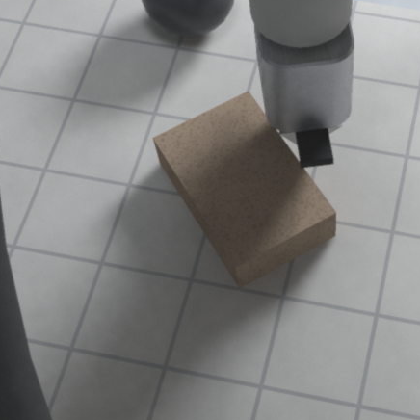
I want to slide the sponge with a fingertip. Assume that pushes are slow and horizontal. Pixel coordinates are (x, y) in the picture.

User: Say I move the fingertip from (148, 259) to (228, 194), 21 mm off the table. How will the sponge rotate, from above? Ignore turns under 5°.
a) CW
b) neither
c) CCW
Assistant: b
